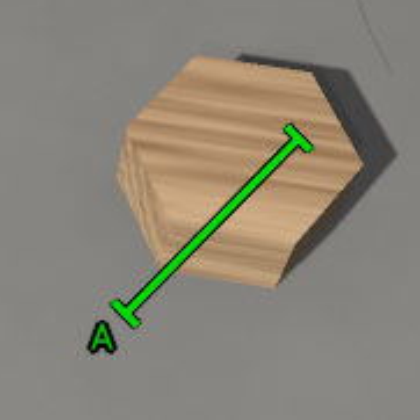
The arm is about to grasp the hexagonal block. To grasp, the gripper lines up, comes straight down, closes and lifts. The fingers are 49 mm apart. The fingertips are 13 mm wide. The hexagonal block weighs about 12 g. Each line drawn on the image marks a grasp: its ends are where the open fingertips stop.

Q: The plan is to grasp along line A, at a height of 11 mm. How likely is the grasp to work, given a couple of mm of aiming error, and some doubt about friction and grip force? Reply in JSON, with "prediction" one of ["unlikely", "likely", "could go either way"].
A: {"prediction": "unlikely"}
